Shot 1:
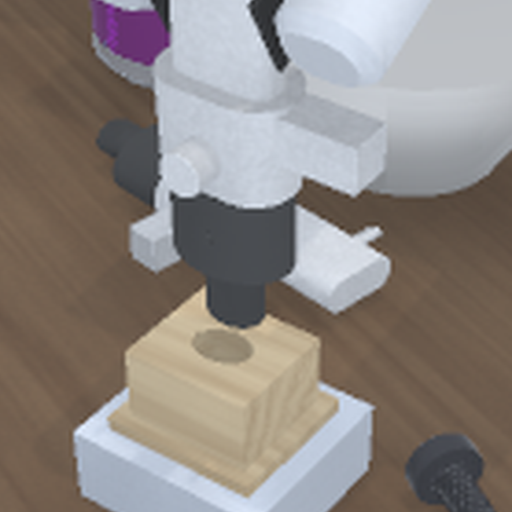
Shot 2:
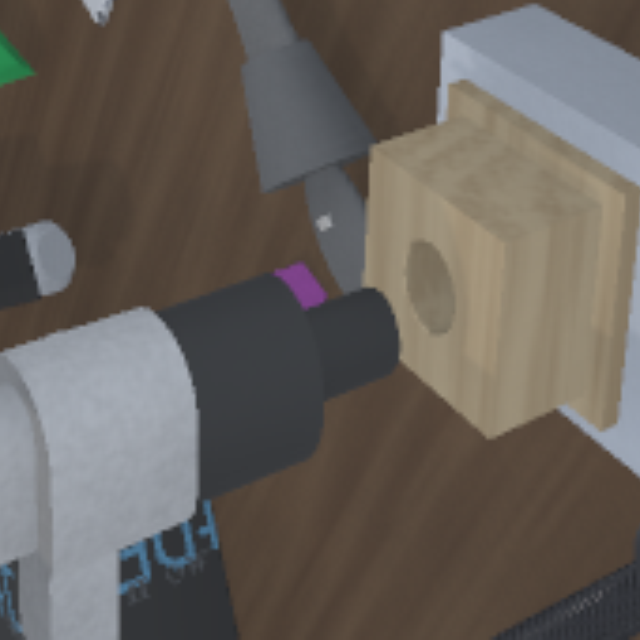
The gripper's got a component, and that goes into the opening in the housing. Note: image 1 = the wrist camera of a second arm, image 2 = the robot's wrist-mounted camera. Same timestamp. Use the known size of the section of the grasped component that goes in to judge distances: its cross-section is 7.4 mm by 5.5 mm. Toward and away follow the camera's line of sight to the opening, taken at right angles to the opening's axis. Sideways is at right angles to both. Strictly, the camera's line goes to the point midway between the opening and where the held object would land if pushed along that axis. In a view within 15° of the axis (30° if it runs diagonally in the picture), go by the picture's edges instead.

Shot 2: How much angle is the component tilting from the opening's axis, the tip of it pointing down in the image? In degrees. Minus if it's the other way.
0.9

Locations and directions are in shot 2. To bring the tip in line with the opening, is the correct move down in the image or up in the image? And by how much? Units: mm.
2 mm up

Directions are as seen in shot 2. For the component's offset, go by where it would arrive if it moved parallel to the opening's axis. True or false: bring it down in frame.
False

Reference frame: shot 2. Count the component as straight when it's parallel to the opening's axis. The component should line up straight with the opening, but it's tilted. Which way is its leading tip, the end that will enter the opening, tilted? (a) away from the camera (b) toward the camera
b

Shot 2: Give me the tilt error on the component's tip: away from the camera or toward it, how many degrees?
Toward the camera, 2.0°

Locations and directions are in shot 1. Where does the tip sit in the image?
(235, 311)

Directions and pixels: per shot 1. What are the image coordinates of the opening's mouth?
(222, 345)

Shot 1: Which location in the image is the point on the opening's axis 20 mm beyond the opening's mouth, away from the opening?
(219, 203)

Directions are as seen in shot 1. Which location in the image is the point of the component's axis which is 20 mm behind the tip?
(231, 168)

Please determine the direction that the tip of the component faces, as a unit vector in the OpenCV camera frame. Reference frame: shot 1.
[0.01, 0.67, 0.75]

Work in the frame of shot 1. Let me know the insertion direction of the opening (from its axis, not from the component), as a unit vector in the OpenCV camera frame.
[0.00, 0.69, 0.72]

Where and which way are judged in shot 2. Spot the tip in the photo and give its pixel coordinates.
(379, 330)

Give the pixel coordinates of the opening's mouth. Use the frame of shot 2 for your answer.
(428, 287)

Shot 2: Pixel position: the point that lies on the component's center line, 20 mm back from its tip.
(158, 414)

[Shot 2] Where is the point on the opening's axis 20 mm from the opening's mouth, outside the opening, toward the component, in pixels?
(221, 370)

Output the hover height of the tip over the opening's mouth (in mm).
5

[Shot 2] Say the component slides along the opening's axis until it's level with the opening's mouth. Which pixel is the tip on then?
(431, 309)

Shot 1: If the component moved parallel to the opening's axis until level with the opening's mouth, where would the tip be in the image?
(236, 347)

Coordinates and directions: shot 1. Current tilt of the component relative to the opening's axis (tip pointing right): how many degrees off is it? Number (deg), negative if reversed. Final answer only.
0.6

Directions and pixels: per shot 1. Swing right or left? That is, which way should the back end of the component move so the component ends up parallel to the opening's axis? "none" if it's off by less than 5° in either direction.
none
